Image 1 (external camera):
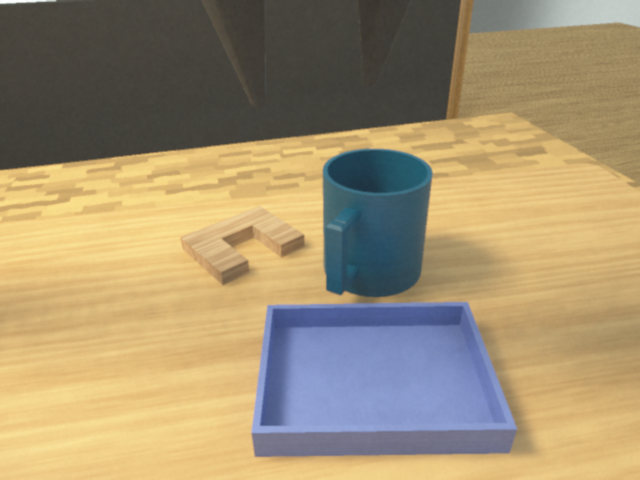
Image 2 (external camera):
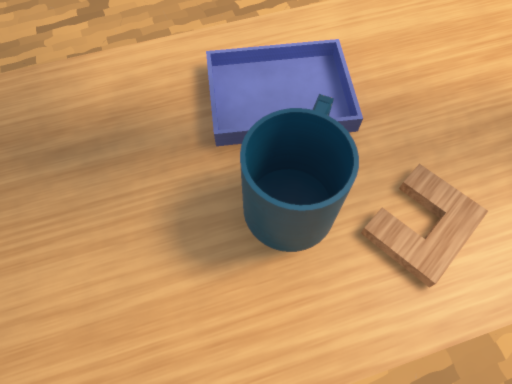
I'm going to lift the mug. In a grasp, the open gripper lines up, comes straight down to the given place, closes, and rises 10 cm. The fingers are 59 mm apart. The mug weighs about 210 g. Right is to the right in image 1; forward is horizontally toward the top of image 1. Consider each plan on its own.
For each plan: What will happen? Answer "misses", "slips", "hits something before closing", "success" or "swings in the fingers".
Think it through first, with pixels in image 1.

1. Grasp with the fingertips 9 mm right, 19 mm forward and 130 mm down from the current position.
Open fingertips: [296, 291] and [370, 263]
Their height above the table: 37 mm
Way in: a finger hits the mug at [378, 180].
Answer: hits something before closing

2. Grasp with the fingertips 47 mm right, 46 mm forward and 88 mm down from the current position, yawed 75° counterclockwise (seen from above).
Open fingertips: [374, 183] and [407, 223]
Their height above the table: 79 mm
Way in: clear.
The fingers overlap it by 7 mm from their tips.
Width at the pads: 4 mm
Once gripped, the pads press on it head-on.
Weight: about 210 g
Center of mass: [370, 231], 33 mm horizontally from the middle of where it's gripped
The pads can hold that.
Answer: success

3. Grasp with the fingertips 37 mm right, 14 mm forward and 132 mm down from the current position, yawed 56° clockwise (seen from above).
Open fingertips: [335, 272] and [418, 294]
Their height above the table: 35 mm
Way in: a finger hits the mug at [329, 224].
Answer: hits something before closing
